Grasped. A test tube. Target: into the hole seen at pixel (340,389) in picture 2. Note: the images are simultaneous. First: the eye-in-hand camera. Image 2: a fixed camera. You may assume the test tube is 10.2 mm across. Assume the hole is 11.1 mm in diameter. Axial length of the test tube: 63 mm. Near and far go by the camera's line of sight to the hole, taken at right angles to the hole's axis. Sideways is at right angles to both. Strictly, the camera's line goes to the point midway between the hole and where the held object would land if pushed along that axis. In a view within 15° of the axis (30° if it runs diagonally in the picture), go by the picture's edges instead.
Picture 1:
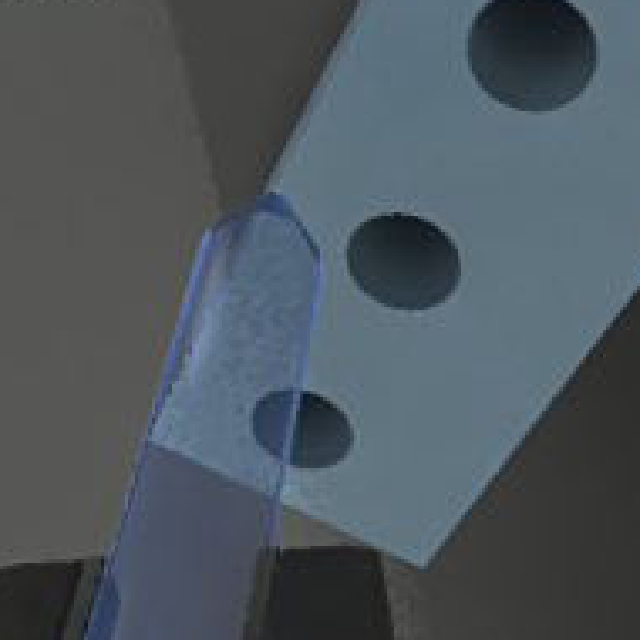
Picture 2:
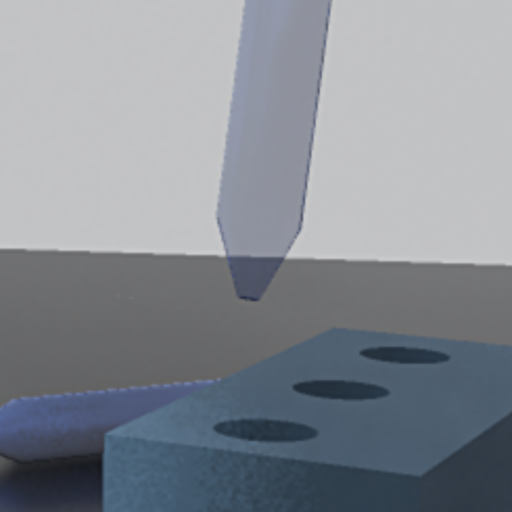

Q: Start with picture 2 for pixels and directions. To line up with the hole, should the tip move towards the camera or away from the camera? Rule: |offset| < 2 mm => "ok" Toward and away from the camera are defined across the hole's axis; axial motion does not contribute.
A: towards
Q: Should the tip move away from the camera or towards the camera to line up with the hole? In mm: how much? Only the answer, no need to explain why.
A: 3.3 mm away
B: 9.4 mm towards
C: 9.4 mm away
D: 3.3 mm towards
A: B
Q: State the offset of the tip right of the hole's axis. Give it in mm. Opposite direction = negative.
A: -10.9
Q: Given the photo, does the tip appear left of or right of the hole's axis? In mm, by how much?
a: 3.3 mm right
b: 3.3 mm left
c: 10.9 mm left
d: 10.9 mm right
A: c
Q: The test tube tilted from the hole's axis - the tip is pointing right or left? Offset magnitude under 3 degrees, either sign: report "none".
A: left
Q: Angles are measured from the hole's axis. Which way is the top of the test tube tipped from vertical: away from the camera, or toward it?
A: away
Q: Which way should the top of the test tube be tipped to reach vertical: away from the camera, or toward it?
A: toward
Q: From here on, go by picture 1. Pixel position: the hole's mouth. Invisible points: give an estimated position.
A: [403, 263]
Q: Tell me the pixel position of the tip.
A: [274, 205]
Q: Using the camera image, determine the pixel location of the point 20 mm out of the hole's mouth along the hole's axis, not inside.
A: [360, 397]
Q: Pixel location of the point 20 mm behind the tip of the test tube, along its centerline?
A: [241, 343]
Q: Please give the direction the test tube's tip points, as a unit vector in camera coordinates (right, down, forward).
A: [0.03, -0.67, 0.74]
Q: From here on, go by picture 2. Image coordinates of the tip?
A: [248, 298]
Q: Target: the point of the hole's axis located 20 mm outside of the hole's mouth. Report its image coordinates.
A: [343, 216]
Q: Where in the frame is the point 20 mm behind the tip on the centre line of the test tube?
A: [270, 133]
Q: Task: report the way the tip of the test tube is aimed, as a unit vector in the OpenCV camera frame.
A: [-0.14, 0.99, -0.02]
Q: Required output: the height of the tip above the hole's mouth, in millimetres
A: 8.5
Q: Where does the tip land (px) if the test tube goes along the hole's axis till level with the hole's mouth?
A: [247, 369]
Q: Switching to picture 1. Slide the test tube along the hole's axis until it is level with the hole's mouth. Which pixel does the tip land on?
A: [297, 153]
